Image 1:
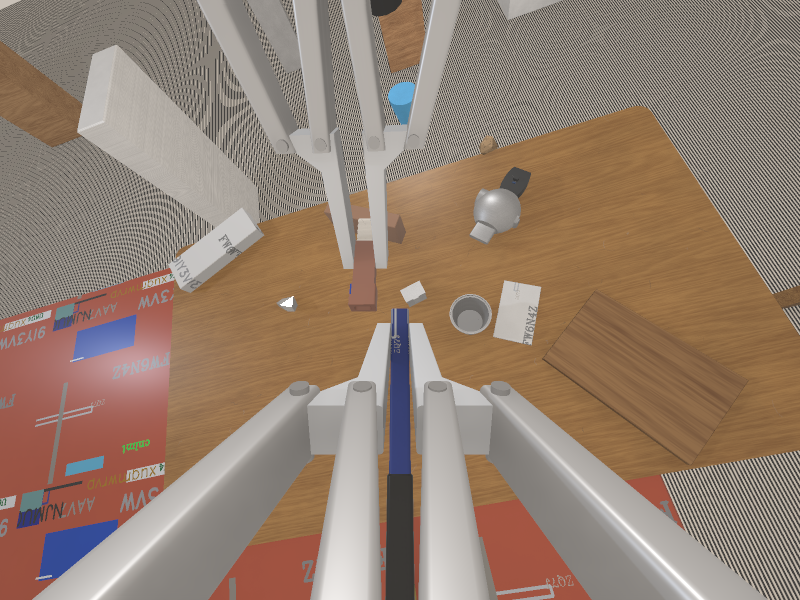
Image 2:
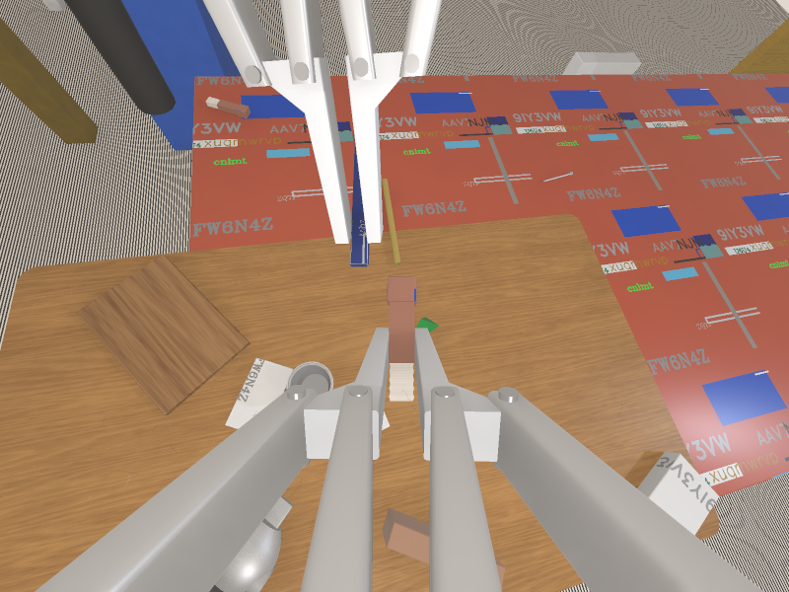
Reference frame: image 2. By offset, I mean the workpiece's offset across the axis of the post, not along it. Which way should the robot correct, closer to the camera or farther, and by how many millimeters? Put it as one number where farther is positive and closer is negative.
-5.7 mm
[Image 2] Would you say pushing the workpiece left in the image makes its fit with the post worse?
No
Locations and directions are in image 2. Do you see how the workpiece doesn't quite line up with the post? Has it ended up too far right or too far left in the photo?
It's ended up too far right.
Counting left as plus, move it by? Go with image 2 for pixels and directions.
18.7 mm
